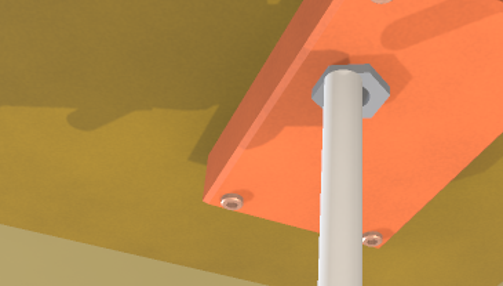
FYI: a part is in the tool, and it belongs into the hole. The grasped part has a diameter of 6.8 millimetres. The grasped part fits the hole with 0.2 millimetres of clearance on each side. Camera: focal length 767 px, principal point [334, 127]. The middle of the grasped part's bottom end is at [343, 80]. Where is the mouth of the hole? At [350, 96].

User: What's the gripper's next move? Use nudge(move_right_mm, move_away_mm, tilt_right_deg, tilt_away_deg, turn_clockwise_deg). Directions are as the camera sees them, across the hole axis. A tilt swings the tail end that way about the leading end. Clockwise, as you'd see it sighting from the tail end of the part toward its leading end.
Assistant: nudge(1.3, 7.8, 1, -8, 0)
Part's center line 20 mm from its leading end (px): [341, 180]
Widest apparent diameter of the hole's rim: 38 px
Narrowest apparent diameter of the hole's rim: 25 px
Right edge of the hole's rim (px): [370, 96]
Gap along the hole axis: 3.0 mm
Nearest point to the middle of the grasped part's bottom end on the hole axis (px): [351, 109]
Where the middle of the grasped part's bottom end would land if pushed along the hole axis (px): [343, 68]
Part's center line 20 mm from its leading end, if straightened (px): [344, 171]
